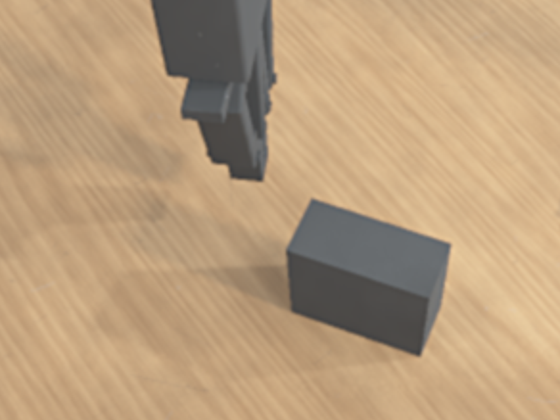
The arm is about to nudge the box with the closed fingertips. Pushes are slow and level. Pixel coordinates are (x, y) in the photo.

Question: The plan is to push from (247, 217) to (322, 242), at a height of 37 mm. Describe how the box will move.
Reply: It slides along with almost no turn.
